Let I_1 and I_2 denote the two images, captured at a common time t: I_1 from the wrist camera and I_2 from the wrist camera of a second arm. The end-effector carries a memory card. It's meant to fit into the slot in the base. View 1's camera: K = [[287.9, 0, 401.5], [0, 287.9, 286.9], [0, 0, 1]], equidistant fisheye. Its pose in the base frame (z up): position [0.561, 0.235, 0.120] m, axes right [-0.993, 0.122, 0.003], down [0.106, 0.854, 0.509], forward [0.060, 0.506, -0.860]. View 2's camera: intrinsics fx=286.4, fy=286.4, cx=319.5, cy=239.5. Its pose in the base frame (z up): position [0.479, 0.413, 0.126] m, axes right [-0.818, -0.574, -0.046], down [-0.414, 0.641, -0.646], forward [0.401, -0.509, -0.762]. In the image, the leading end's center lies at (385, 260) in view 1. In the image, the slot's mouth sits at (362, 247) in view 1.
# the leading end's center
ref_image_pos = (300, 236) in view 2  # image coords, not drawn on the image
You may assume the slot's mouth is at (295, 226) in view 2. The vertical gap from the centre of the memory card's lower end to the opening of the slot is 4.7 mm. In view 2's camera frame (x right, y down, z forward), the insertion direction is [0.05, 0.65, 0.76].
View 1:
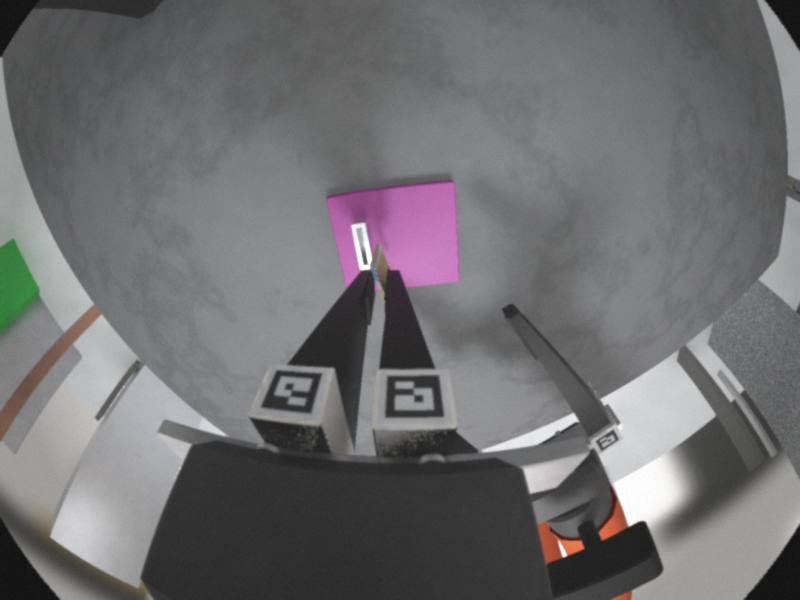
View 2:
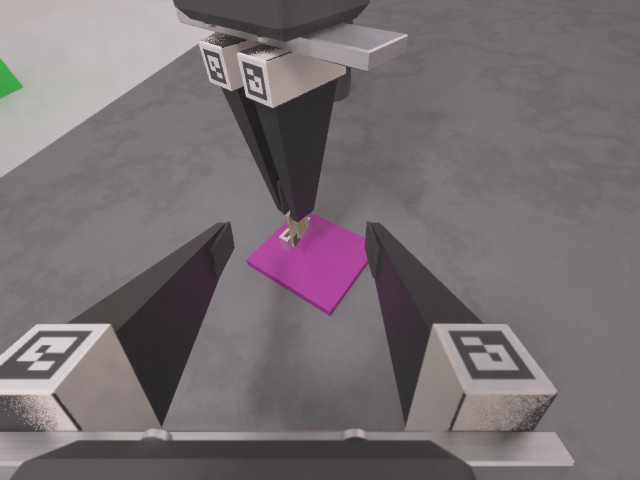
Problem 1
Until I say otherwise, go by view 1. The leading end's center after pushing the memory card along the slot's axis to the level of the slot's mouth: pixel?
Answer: (385, 257)
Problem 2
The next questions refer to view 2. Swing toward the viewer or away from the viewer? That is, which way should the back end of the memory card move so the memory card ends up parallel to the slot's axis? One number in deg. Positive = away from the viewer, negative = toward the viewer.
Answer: -3
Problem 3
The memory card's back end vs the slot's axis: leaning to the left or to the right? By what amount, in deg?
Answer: Left, 1 degree
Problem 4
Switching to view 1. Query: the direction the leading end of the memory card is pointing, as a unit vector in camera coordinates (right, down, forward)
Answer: [0.04, -0.49, 0.87]
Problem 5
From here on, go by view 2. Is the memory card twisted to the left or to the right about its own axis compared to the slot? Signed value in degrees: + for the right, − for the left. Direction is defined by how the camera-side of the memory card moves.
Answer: 11
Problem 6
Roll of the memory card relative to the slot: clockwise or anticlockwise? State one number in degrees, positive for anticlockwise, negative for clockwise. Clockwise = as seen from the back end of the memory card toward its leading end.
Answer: 11
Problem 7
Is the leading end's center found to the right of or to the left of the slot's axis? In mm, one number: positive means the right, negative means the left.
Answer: 3.4
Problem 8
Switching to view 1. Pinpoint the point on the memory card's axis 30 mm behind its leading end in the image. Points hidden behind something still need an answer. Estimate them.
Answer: (379, 284)
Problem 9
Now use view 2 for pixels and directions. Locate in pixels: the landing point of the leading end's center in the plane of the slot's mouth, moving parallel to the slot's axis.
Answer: (301, 240)
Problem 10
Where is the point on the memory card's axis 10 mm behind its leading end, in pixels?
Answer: (299, 227)
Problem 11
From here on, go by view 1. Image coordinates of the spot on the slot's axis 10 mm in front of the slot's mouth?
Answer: (360, 253)
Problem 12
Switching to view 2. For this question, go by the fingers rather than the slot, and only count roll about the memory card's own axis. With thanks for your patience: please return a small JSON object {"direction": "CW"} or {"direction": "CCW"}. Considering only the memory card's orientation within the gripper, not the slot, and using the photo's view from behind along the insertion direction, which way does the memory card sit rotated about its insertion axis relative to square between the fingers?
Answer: {"direction": "CCW"}
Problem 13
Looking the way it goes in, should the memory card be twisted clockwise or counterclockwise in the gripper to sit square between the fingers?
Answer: It should be twisted clockwise in the gripper.
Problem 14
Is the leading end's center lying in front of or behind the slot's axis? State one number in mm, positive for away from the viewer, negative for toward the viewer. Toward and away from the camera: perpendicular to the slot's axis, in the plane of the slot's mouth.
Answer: -15.3
